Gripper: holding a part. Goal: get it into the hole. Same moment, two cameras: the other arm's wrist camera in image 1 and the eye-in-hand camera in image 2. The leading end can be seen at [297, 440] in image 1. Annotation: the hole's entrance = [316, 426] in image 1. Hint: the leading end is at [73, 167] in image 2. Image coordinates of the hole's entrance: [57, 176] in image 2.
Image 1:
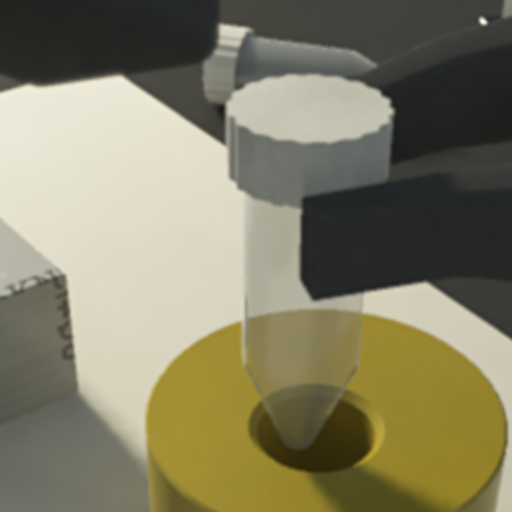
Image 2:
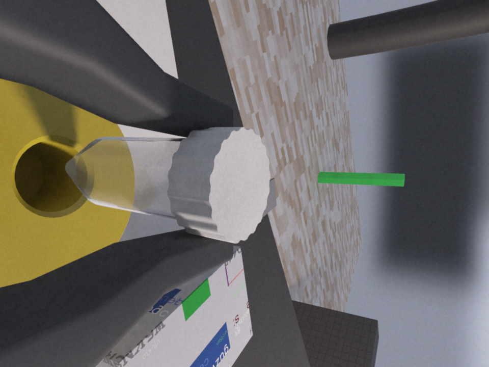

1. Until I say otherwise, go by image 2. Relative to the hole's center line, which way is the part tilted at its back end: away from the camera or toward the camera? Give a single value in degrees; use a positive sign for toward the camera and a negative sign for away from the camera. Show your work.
If it were straight, the part would be seen about 32° from end-on
It's seen about 31° from end-on
Its back end leans 32 - 31 = 1° toward the camera, so its leading end points away from the camera
=> +1
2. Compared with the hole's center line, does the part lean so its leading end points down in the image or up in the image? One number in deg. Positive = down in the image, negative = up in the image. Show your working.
Leading end at [73, 167]
50 mm back along its center line: [162, 177]
If it were straight, that would be at [164, 170]
The difference has a component of 6.8 px down in the image
At about 3.04 px/mm, that's 6.8 / 3.04 = 2.2 mm
Its back end leans asin(2.2 / 50) = 3° that way, so its leading end points up in the image
=> -3
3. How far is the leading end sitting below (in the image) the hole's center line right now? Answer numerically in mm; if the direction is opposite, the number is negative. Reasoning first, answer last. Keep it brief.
Leading end at [73, 167], hole at [57, 176]
Gap along the axis ≈ 0.3 mm
Pushed straight in, it lands at [72, 167]
Its miss has a component of 9.4 px up in the image
Scale that way ≈ 2.51 px/mm
Offset = 9.4 / 2.51 = 3.7 mm
=> -3.7
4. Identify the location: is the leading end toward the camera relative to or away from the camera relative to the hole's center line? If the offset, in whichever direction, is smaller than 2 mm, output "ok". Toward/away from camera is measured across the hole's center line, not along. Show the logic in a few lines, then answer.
Image 2: leading end at [73, 167], hole at [57, 176]
Image 1: leading end at [297, 440], hole at [316, 426]
Let g be the gap along the axis, d the offset away from image 2's camera, and s the offset downward in image 2
s ≈ -3.8 mm
In image 2 it looks 5.3 mm out along the axis: 0.5 g + 0.87 d + 0.02 s = 5.3
In image 1 it looks -3.5 mm out along the axis: 0.76 g - 0.25 d + 0.6 s = -3.5
Solving: g = 0.4 mm, d = 6.0 mm
=> Away
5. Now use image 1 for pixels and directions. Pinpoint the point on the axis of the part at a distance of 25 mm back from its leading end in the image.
[301, 351]
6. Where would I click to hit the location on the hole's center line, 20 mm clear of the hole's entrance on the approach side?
[319, 358]
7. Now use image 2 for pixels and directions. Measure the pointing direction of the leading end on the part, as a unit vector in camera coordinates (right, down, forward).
[-0.86, -0.09, 0.51]
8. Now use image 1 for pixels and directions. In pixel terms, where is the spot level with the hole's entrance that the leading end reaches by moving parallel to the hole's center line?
[297, 441]
